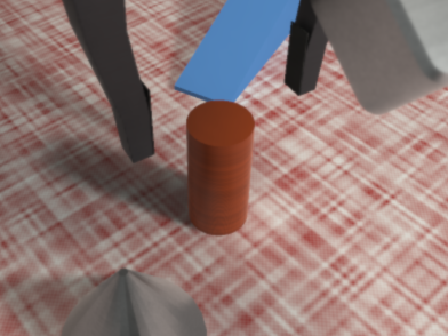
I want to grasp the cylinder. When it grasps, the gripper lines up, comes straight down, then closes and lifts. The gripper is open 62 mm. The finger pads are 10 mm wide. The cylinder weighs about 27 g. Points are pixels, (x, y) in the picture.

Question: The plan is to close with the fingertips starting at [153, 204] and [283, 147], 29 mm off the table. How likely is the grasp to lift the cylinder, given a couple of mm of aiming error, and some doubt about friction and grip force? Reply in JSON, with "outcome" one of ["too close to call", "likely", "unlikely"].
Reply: {"outcome": "likely"}
